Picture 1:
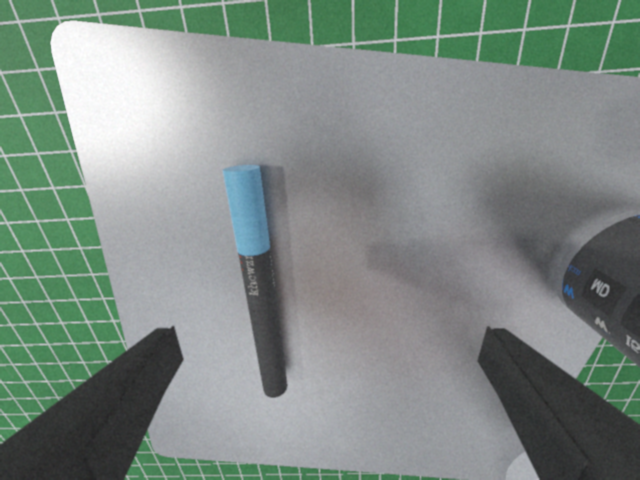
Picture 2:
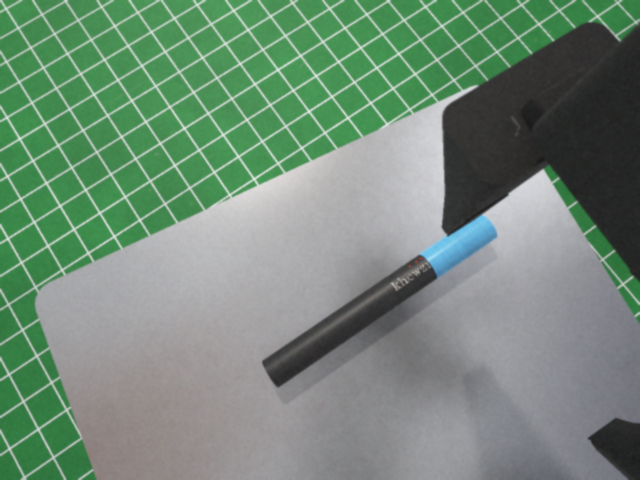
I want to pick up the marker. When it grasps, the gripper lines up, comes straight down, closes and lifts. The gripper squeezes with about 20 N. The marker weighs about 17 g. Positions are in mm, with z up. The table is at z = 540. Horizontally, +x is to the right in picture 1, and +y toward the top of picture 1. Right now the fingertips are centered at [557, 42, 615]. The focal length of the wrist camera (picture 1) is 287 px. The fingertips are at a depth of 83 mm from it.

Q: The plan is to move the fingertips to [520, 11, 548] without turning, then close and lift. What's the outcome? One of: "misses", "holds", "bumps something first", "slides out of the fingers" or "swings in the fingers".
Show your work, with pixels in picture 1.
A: Open fingertips: [180, 295] and [338, 295]
Their height above the table: 8 mm
Way in: clear.
The fingers overlap it by 8 mm from their tips.
Width at the pads: 15 mm
Once gripped, the pads press on it about 5° from head-on.
Weight: about 17 g
Center of mass: [261, 296], 1 mm horizontally from the middle of where it's gripped
The pads can hold that.
Answer: holds
